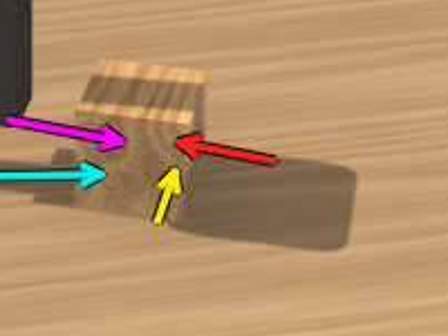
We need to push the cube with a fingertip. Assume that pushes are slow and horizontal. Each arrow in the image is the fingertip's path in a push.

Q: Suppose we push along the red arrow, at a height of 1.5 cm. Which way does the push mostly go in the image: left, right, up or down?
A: left

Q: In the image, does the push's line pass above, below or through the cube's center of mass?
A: Through it

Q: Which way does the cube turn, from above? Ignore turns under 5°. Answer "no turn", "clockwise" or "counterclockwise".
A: no turn
